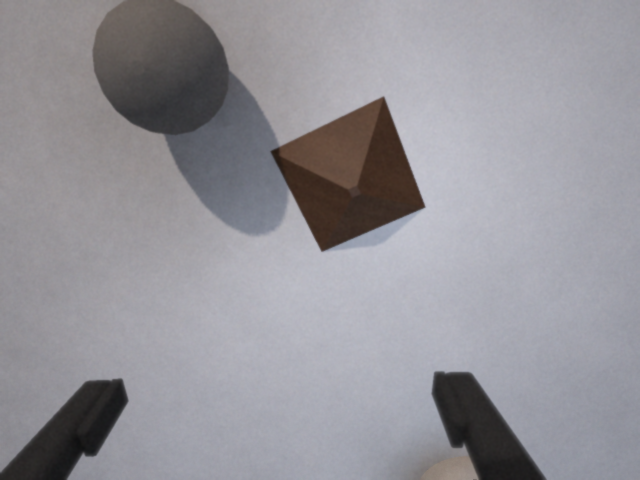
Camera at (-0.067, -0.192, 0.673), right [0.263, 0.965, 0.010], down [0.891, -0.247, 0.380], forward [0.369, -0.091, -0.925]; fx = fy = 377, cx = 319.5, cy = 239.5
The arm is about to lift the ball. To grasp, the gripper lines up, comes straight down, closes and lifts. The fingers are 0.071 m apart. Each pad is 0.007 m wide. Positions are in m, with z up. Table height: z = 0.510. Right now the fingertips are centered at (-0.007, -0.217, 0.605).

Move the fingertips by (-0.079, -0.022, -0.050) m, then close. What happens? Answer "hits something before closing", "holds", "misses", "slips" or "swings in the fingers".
misses

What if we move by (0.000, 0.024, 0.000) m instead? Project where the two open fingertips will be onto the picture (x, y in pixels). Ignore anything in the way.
(223, 365) and (537, 358)

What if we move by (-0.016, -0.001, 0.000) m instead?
(89, 336) and (416, 328)
